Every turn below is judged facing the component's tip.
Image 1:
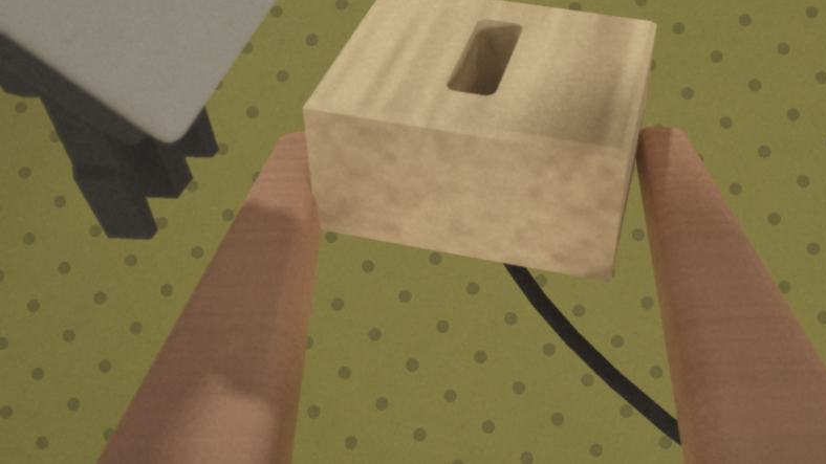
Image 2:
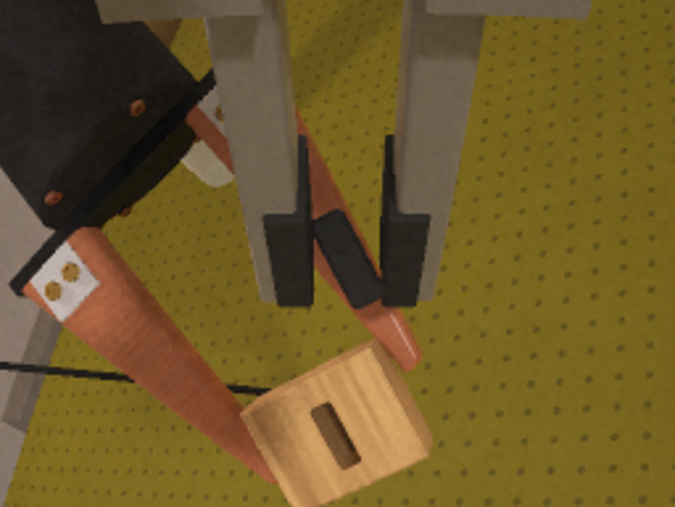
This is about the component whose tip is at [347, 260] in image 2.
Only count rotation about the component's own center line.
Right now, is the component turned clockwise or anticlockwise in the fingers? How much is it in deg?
28° clockwise
